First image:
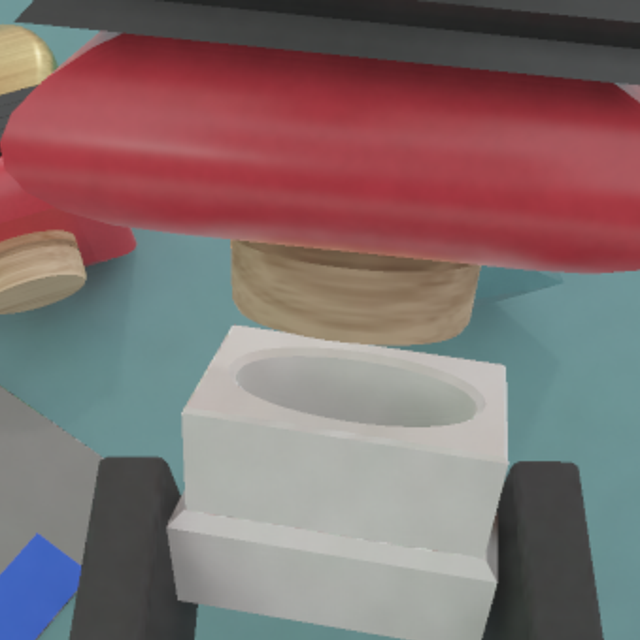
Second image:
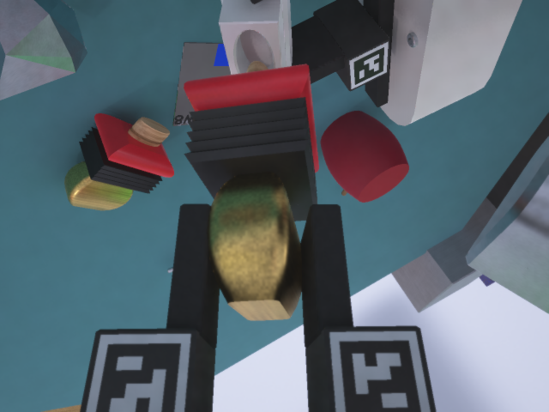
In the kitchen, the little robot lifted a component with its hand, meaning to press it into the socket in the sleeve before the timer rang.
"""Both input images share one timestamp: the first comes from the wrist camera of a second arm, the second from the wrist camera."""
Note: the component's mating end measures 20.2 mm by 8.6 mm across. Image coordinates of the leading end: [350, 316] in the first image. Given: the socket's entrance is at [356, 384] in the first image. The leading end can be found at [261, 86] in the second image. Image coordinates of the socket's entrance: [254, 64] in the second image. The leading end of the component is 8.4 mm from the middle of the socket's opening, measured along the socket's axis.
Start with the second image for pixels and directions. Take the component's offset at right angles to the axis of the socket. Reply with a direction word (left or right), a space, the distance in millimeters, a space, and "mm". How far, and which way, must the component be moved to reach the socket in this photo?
left 3 mm

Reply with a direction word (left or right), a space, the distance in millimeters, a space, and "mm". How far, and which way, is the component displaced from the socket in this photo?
right 3 mm

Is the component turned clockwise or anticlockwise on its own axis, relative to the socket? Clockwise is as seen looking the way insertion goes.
Anticlockwise

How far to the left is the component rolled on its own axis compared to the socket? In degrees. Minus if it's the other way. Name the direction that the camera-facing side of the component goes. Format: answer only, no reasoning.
5

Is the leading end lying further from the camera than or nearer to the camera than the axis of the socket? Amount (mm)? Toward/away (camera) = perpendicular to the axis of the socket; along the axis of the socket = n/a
0 mm

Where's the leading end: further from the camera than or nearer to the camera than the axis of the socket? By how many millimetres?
0 mm

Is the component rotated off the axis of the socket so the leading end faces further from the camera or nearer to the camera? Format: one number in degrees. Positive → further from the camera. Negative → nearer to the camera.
1

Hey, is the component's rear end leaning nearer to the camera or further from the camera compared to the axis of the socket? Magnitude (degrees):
1° nearer

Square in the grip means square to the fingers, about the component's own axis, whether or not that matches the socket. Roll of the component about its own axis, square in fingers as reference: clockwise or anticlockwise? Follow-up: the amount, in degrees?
11° anticlockwise

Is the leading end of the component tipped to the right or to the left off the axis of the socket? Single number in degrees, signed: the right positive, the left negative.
-5

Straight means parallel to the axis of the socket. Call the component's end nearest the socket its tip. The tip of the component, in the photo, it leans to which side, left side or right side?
left
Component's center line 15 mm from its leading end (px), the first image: [365, 140]
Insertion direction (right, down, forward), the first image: [-0.09, 0.80, 0.59]
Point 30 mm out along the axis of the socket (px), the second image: [244, 142]
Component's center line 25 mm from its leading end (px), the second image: [261, 154]
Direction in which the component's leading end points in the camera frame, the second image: [-0.02, -0.89, 0.46]
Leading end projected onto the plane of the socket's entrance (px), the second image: [264, 66]
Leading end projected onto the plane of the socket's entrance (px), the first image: [342, 398]

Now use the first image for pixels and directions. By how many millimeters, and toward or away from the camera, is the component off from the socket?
3 mm toward the camera.

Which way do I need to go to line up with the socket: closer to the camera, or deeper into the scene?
Deeper into the scene.
